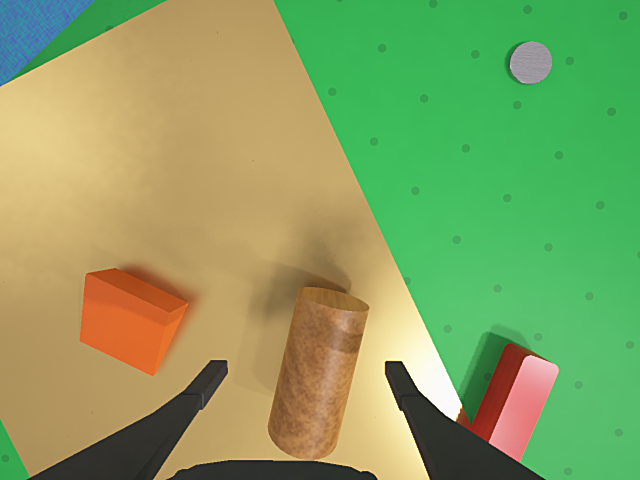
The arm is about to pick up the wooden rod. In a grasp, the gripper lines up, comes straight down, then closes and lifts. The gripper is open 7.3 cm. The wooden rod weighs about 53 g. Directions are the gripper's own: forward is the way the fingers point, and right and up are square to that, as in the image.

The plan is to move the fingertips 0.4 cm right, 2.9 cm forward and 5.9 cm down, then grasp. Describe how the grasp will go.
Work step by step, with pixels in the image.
Open fingertips: (254, 441) and (380, 443)
Their height above the table: 1.1 cm
Way in: clear.
Between the pads: nothing. They close 0.7 cm to the side of it.
Answer: The fingers miss it, and close on air.

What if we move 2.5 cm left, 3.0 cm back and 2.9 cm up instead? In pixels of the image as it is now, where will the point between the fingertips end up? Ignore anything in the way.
(228, 328)

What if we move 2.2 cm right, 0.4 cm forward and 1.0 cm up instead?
(352, 343)
